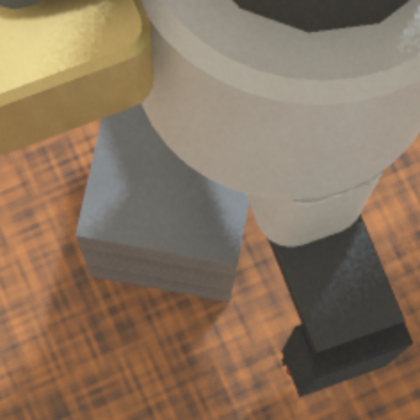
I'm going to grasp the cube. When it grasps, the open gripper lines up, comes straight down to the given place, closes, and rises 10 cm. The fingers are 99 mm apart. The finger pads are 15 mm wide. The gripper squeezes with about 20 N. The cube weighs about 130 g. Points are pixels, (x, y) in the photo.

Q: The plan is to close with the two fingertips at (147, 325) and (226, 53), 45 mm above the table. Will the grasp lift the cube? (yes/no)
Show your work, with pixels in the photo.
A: Way in: clear.
The fingers overlap it by 7 mm from their tips.
Width at the pads: 53 mm
Once gripped, the pads press on it about 5° from head-on.
Weight: about 130 g
Center of mass: (172, 199), 6 mm horizontally from the middle of where it's gripped
The pads can hold that.
Answer: yes
